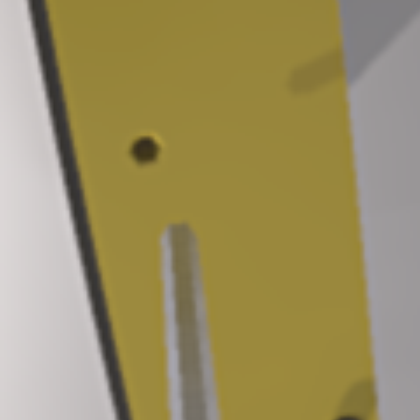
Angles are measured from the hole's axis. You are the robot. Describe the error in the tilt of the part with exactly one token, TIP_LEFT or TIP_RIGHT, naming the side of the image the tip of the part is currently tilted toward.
TIP_RIGHT

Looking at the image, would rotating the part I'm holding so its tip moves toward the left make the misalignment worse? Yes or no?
No

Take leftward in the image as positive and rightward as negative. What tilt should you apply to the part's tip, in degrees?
6°
